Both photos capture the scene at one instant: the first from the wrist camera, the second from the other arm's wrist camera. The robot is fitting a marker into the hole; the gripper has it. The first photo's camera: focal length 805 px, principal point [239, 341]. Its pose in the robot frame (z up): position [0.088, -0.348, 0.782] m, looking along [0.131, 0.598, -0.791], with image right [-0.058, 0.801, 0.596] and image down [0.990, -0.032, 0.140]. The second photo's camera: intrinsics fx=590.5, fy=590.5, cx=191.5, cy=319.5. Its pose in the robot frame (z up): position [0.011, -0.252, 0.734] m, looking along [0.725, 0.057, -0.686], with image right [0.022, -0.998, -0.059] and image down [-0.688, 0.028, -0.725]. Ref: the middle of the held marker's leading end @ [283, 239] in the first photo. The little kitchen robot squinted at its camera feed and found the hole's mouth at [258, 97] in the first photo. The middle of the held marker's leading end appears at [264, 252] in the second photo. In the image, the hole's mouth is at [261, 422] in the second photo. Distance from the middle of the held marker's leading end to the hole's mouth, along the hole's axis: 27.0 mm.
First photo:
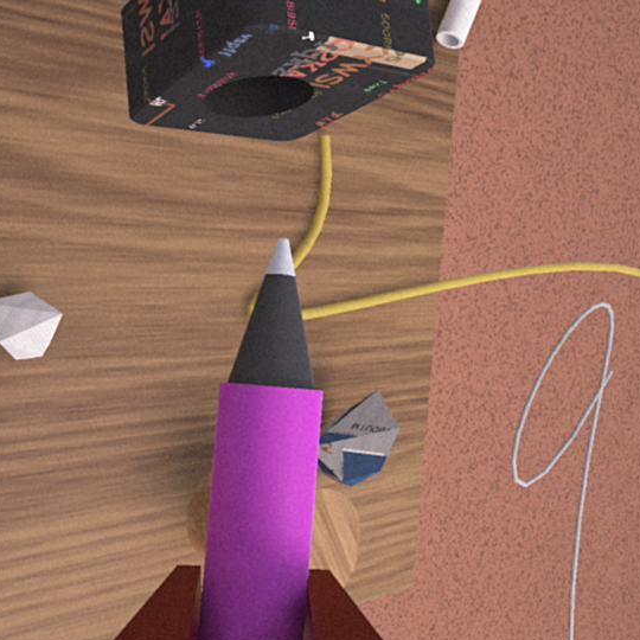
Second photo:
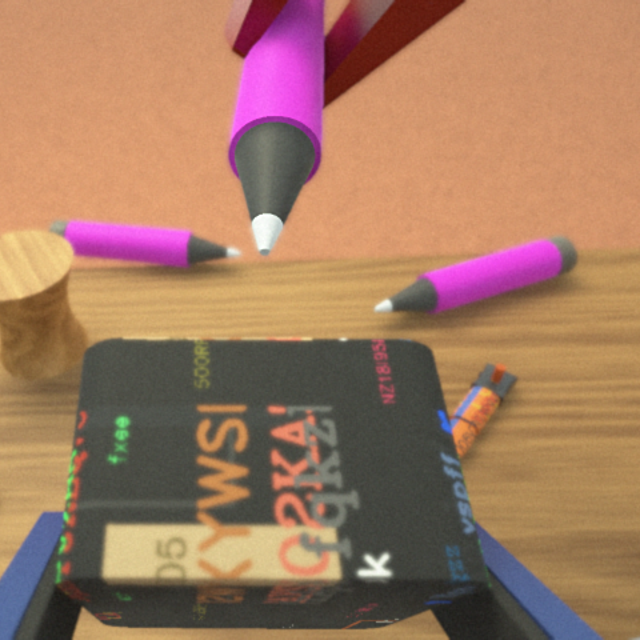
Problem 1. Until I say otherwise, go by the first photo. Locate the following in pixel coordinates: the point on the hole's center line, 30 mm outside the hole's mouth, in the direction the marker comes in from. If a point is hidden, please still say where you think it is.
[273, 262]
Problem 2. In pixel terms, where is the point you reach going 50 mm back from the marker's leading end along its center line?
[259, 533]
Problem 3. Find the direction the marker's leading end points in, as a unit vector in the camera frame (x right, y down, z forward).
[0.08, -0.99, 0.06]
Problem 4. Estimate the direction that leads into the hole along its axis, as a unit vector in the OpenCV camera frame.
[-0.09, -0.99, 0.06]
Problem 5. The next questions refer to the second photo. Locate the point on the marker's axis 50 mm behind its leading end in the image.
[281, 86]
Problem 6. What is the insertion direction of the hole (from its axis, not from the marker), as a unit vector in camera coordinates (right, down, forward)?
[-0.01, 0.84, -0.54]
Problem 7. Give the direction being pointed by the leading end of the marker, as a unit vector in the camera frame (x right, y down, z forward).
[-0.15, 0.78, -0.61]
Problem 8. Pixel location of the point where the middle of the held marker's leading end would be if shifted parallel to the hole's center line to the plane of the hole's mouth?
[276, 406]
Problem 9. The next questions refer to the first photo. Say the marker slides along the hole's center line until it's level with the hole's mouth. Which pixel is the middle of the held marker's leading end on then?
[269, 85]
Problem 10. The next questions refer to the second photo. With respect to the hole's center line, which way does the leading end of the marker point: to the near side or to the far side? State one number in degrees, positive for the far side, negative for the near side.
-6.6
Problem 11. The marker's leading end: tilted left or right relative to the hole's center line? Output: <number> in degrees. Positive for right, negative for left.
-7.2
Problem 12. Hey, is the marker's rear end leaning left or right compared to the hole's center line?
Right
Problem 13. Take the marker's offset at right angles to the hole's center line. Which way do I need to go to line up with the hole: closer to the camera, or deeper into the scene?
Deeper into the scene.
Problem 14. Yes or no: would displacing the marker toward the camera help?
No
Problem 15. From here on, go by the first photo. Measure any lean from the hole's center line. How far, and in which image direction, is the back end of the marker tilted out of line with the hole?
9.8° to the left
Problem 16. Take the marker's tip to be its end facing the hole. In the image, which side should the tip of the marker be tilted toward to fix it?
Left
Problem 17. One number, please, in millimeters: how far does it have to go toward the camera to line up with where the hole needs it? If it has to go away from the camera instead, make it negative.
-5.3 mm
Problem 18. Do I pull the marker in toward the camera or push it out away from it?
Push it out away from the camera, 5.3 mm.
